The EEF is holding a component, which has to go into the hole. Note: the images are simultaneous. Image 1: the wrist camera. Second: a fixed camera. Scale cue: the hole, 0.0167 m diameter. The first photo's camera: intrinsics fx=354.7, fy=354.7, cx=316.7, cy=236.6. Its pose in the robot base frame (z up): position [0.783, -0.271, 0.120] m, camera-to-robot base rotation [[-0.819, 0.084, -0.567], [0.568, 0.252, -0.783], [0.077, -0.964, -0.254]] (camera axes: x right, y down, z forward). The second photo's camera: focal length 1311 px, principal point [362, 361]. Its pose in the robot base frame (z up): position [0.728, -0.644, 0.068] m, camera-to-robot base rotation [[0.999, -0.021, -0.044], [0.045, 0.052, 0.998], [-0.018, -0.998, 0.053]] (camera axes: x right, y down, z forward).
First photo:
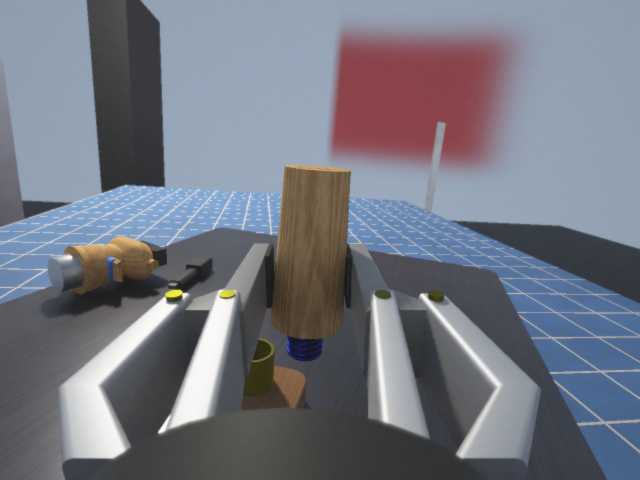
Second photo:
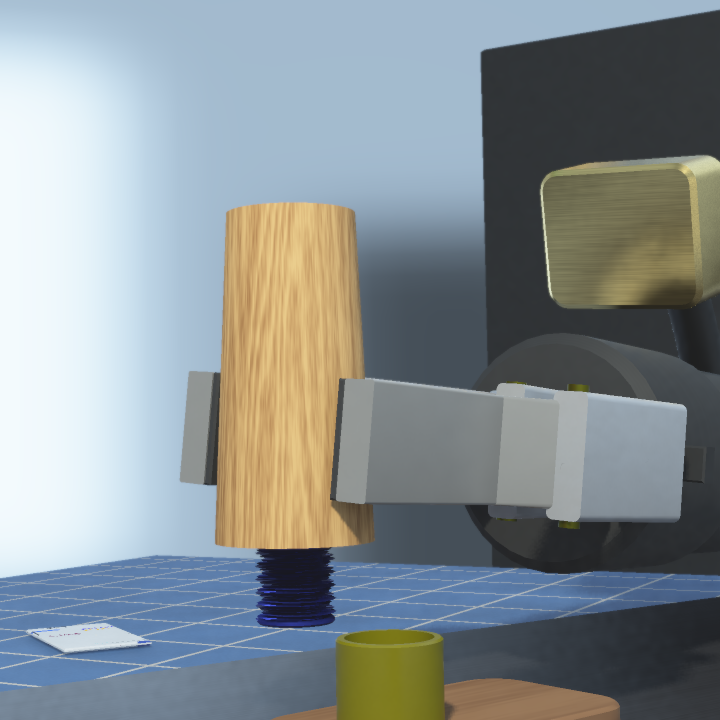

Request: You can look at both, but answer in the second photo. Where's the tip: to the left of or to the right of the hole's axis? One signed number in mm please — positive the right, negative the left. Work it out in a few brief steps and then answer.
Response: Tip at [296, 622], hole at [389, 637]
Gap along the axis ≈ 0.9 mm
Pushed straight in, it lands at [296, 627]
Its miss has a component of 92.8 px to the left
Scale that way ≈ 5.26 px/mm
Offset = 92.8 / 5.26 = 17.6 mm
Final answer: -17.6

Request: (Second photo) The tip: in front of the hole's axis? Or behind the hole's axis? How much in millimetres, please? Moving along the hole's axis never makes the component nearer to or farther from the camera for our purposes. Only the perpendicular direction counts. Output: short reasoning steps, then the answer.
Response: The second photo: tip at [296, 622], hole at [389, 637]
The first photo: tip at [304, 351], hole at [252, 349]
Let g be the gap along the axis, d the offset away from the second photo's camera, and s the offset to the right in the second photo
s ≈ -17.7 mm
In the second photo it looks 3.1 mm out along the axis: 0.99 g + 0.15 d + 0.01 s = 3.1
In the first photo it looks -1.5 mm out along the axis: 0.84 g - 0.47 d - 0.27 s = -1.5
Solving: g = 1.0 mm, d = 15.2 mm
Final answer: 15.2 mm behind
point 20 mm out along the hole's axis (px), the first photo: [254, 308]
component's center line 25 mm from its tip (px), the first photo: [308, 300]
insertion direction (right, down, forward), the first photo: [-0.08, 0.96, 0.25]
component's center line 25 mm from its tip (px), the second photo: [294, 494]
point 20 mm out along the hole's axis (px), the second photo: [387, 528]
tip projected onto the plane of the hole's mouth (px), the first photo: [304, 353]
